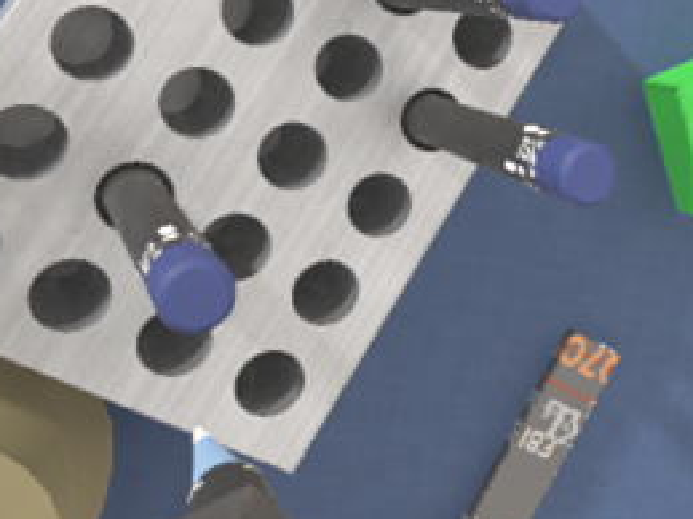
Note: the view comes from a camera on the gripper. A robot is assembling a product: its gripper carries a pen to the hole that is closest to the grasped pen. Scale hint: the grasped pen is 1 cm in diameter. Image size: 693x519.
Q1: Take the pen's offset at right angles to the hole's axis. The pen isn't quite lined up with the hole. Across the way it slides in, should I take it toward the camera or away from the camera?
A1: away
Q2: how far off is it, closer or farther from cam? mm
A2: closer, 2 mm
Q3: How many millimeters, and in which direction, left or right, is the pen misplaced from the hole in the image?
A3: 3 mm, left
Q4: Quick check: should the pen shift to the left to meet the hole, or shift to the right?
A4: It should shift to the right.
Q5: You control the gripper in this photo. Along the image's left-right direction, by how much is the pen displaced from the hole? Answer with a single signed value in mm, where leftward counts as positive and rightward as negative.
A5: +3 mm
